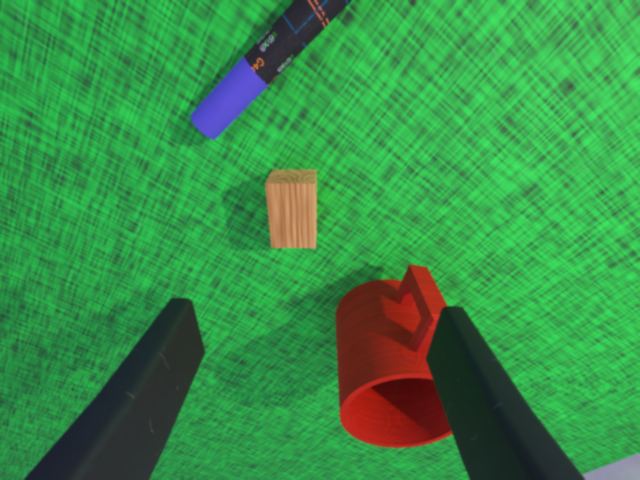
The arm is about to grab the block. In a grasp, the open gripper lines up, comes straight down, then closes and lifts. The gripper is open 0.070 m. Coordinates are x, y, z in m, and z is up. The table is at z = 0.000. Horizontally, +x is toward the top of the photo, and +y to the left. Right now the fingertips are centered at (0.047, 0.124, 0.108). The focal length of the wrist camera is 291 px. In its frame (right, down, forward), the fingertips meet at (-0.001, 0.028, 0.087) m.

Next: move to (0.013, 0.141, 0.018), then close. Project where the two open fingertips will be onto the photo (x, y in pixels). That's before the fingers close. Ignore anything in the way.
(238, 256) and (349, 260)

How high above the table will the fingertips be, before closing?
0.018 m

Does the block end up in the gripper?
No.
